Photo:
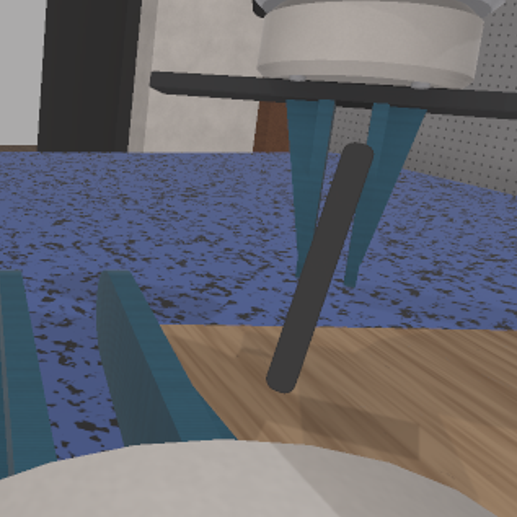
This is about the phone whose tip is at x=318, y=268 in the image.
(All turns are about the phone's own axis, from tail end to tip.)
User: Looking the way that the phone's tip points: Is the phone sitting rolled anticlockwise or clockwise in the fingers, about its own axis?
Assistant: Anticlockwise
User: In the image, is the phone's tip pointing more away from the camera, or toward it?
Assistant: Toward
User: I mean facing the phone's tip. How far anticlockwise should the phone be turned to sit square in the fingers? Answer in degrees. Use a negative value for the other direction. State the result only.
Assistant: 8
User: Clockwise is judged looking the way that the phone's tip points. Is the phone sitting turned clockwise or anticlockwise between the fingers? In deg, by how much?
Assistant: 8 degrees anticlockwise
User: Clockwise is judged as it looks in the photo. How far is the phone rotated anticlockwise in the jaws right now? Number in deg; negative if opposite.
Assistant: -8
